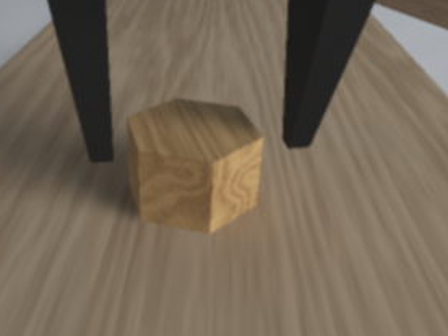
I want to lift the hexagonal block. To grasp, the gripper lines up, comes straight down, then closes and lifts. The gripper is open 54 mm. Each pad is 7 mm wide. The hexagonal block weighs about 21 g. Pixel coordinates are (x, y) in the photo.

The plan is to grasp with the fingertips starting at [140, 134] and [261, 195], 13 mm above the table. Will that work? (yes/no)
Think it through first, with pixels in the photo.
Way in: clear.
The fingers overlap it by 13 mm from their tips.
Width at the pads: 38 mm
Once gripped, the pads press on it head-on.
Weight: about 21 g
Center of mass: [191, 161], 1 mm horizontally from the middle of where it's gripped
The pads can hold that.
Answer: yes
